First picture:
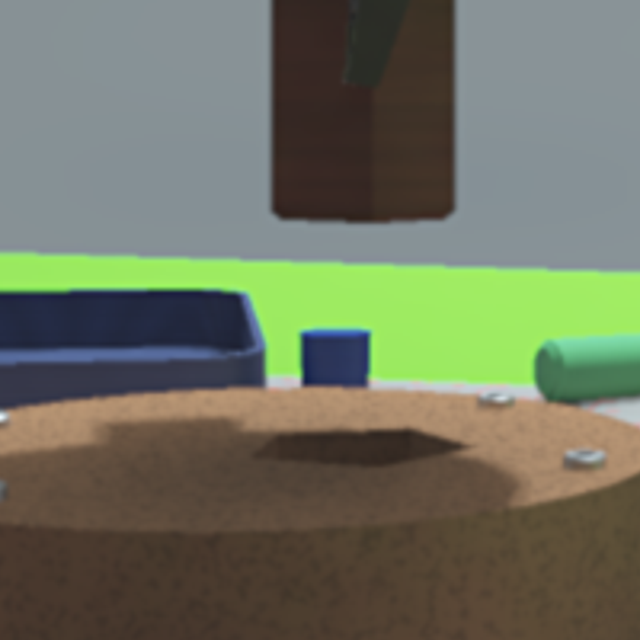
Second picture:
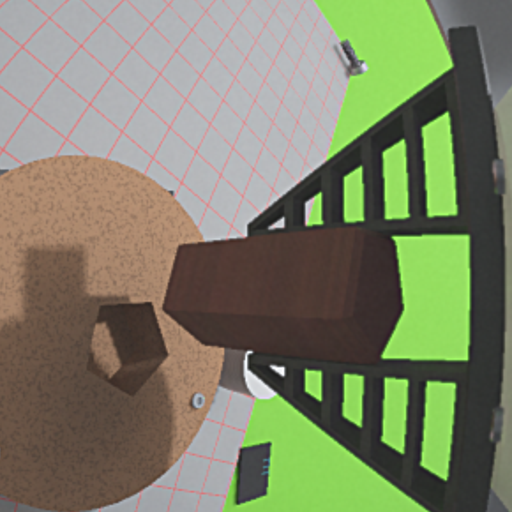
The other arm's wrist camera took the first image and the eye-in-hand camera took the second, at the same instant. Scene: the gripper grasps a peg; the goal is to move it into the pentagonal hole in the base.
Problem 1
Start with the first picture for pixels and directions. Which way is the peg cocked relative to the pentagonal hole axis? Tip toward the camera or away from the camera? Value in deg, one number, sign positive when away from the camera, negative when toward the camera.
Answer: 0.0
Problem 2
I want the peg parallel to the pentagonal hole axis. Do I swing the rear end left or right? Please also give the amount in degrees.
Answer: 0.0 degrees
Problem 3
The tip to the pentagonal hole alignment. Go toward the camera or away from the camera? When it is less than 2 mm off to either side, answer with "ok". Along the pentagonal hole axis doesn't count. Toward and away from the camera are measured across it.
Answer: Toward
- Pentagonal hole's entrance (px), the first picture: [359, 446]
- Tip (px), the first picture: [360, 218]
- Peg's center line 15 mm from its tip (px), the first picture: [360, 112]
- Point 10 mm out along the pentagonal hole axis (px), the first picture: [359, 372]
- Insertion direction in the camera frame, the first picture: [-0.02, 1.00, 0.09]
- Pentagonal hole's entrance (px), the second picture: [129, 346]
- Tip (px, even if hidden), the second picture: [199, 291]
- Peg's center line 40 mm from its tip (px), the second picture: [344, 291]
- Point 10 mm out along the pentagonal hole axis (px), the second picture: [147, 349]
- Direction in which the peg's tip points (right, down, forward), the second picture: [-0.80, 0.00, 0.60]
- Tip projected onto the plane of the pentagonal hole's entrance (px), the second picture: [134, 290]
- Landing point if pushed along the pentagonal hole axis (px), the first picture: [360, 425]
